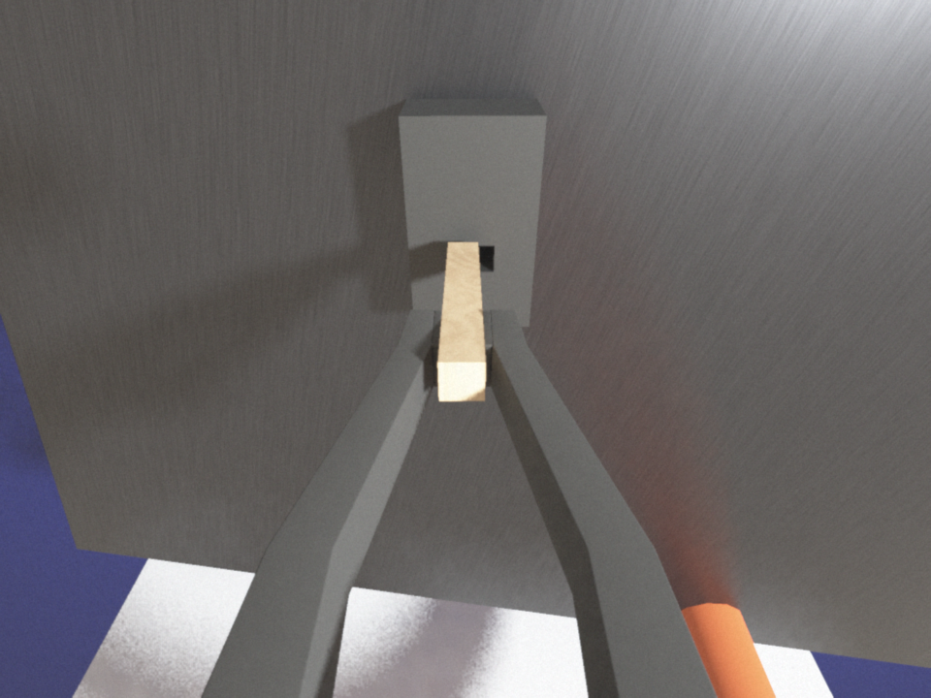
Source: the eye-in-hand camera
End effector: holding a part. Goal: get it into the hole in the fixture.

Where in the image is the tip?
(463, 256)
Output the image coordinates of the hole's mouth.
(479, 258)
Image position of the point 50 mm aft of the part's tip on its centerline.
(462, 314)
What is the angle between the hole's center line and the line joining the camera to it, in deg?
26 deg
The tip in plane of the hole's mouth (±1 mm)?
No
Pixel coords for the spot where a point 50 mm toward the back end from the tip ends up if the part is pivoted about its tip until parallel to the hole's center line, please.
(462, 326)
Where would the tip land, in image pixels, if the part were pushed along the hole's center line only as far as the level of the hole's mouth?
(463, 248)
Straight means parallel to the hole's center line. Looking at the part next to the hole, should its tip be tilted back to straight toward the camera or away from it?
Its tip should be tilted back toward the camera.
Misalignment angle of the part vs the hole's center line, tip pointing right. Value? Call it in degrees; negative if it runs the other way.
0
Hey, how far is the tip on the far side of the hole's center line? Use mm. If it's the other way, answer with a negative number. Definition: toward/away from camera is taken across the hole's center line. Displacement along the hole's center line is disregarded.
-5
